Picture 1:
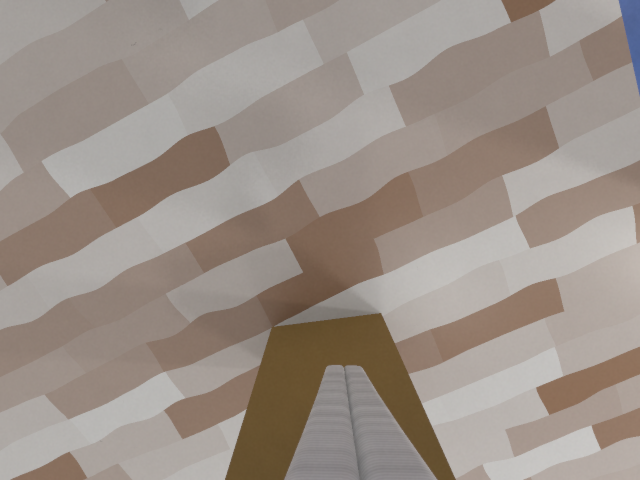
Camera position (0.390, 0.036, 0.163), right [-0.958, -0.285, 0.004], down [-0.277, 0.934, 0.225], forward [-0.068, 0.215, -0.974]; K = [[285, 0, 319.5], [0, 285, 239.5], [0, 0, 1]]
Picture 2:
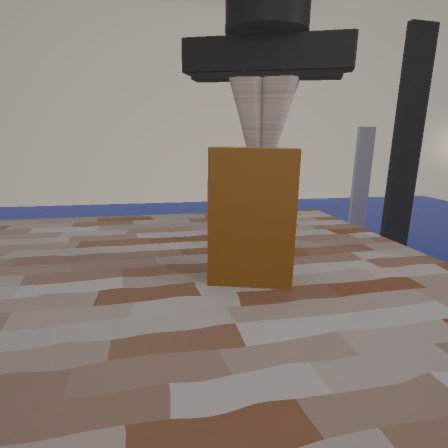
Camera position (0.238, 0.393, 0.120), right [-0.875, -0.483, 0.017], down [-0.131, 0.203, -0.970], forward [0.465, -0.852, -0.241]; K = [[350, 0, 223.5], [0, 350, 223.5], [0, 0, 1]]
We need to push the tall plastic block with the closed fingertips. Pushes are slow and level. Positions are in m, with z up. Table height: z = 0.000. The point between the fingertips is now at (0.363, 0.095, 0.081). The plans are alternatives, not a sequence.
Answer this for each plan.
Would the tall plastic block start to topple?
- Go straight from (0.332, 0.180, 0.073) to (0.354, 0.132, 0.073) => Yes
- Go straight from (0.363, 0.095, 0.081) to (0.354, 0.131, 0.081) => Yes
